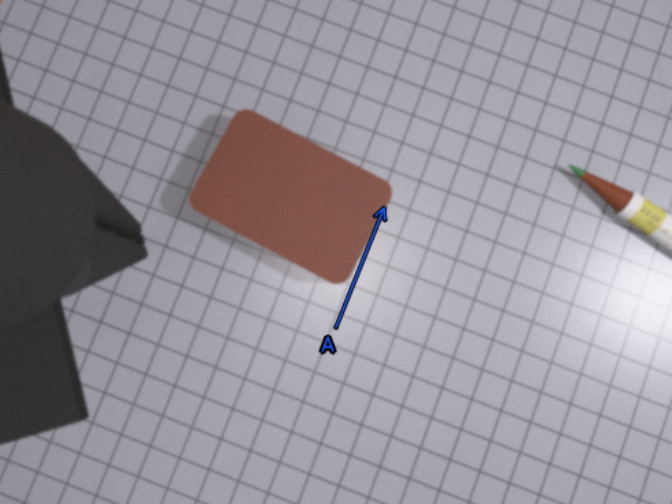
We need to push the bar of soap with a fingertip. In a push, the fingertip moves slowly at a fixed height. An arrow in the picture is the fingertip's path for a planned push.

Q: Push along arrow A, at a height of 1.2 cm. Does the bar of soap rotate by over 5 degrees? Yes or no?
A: Yes
